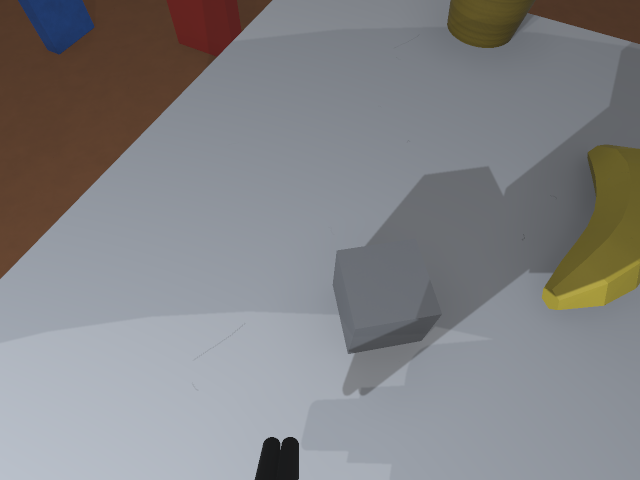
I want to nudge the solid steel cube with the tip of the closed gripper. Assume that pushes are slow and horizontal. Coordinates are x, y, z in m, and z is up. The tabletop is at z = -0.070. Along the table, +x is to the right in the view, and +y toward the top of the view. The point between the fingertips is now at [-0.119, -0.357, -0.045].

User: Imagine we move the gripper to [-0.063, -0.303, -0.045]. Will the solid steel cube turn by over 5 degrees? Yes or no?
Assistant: Yes

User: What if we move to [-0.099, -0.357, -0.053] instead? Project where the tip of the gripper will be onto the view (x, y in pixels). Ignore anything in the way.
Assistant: [334, 460]

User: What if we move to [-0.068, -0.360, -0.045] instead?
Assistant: [421, 470]
